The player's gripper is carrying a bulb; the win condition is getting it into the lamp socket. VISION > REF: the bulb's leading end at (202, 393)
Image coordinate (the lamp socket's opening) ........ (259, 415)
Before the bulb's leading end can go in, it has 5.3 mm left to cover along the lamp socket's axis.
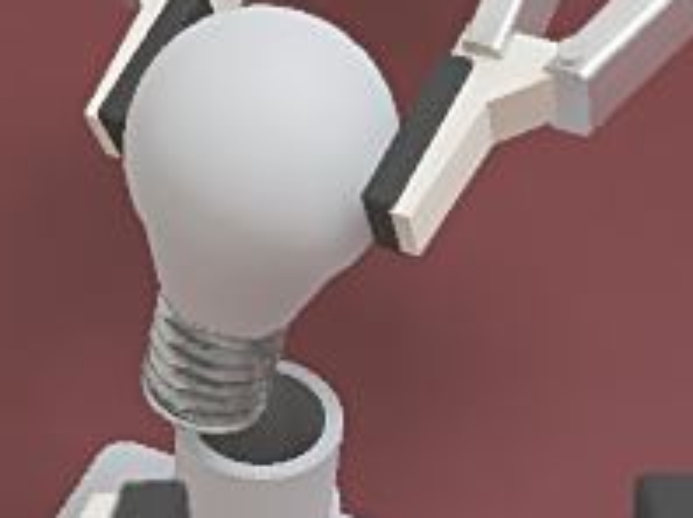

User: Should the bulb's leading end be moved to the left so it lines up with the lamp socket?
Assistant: No
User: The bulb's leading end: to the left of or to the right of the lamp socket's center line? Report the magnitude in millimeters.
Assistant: Left, 11.5 mm
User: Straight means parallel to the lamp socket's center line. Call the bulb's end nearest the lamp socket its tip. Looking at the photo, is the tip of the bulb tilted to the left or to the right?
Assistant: To the left.
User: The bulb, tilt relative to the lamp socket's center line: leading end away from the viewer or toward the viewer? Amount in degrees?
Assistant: Toward, 3.6 deg
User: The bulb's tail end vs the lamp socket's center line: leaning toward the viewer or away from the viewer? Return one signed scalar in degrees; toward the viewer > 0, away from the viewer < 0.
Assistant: -3.6
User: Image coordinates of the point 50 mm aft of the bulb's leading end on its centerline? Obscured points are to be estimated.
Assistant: (256, 181)
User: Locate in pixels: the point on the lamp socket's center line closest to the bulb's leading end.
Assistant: (260, 397)
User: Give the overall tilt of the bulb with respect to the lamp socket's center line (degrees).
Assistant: 10.3 deg
